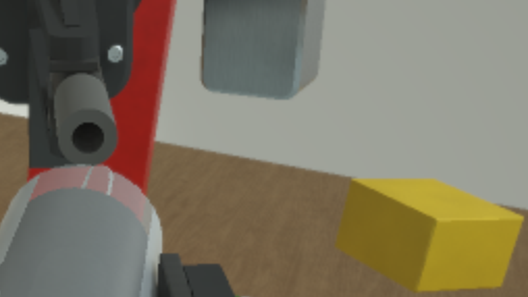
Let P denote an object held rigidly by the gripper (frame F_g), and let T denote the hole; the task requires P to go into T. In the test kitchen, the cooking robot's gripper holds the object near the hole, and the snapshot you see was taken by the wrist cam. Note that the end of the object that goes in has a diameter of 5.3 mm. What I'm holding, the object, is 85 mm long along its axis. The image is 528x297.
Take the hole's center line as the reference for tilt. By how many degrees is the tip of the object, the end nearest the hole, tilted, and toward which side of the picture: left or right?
10° to the right

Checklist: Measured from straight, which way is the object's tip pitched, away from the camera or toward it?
The tip is pitched 2° away from the camera.

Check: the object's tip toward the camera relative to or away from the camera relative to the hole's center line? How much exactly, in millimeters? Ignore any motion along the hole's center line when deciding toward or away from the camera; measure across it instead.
3.0 mm toward

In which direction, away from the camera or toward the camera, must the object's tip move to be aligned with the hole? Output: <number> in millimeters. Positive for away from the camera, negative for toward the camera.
3.0

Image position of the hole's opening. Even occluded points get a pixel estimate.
[88, 138]

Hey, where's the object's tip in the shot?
[99, 177]

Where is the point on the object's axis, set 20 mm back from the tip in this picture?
[85, 229]

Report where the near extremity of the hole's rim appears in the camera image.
[85, 122]

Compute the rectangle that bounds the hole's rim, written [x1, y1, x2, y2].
[72, 122, 104, 153]

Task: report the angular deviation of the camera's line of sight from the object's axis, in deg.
22

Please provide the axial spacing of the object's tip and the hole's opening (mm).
27.3

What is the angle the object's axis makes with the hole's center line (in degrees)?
10
